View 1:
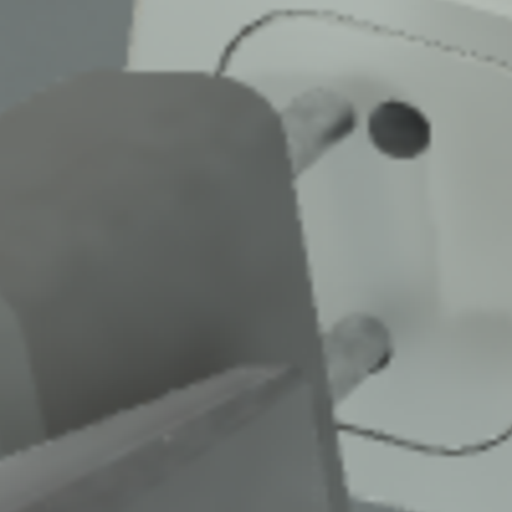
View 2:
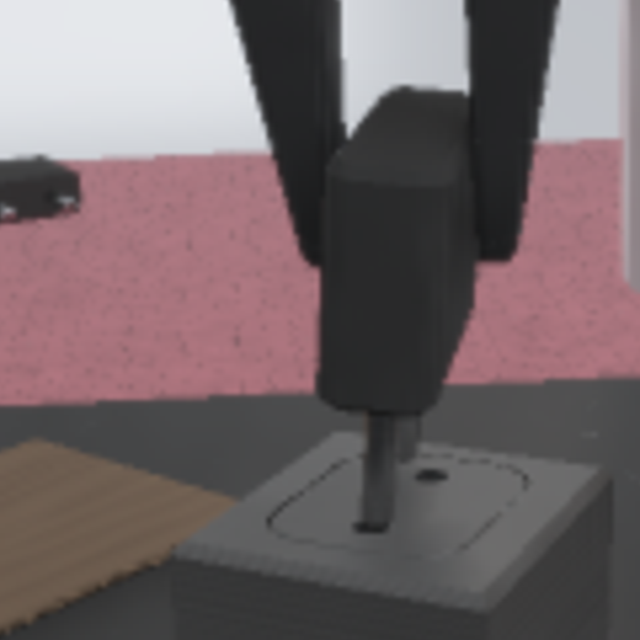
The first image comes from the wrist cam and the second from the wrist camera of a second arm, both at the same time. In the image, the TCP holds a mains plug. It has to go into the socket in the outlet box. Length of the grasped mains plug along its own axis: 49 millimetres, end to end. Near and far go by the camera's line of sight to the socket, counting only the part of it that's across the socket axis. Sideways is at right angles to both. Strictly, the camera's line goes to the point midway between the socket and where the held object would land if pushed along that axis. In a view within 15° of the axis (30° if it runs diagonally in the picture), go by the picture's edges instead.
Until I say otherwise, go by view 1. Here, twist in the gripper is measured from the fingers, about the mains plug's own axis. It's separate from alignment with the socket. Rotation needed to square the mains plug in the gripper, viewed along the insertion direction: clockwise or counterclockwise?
Counterclockwise
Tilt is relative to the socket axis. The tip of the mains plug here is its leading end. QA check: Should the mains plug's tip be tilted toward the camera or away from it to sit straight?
The tip should be tilted 2° toward the camera.
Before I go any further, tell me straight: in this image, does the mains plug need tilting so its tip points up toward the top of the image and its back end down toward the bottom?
No
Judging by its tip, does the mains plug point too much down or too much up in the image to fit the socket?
up
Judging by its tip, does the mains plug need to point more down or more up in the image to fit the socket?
down
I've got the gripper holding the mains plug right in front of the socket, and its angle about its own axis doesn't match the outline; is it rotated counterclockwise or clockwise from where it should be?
It's rotated 14° counterclockwise from where it should be.
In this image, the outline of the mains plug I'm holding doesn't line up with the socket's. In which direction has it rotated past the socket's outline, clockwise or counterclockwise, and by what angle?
Counterclockwise, 14°.
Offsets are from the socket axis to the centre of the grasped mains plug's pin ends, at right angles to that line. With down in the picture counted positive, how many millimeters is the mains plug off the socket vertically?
-2 mm
